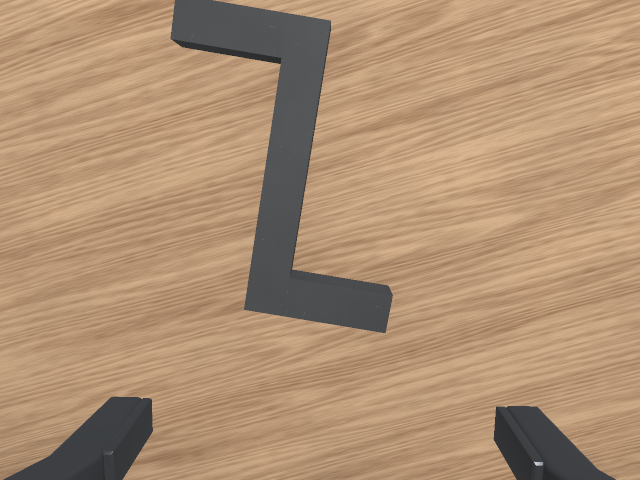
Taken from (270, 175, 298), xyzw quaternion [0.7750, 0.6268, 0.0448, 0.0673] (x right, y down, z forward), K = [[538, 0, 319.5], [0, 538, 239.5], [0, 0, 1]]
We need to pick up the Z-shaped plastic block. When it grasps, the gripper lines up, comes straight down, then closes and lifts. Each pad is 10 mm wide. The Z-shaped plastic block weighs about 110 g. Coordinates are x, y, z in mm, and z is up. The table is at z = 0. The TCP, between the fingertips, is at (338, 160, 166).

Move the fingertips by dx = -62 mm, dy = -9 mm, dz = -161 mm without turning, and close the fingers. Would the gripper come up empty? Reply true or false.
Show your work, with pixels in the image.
Open fingertips: (203, 171) and (369, 174)
Their height above the table: 5 mm
Way in: clear.
The fingers overlap it by 16 mm from their tips.
Width at the pads: 22 mm
Once gripped, the pads press on it about 10° from head-on.
Weight: about 110 g
Center of mass: (287, 170), 1 mm horizontally from the middle of where it's gripped
The pads can hold that.
Answer: false
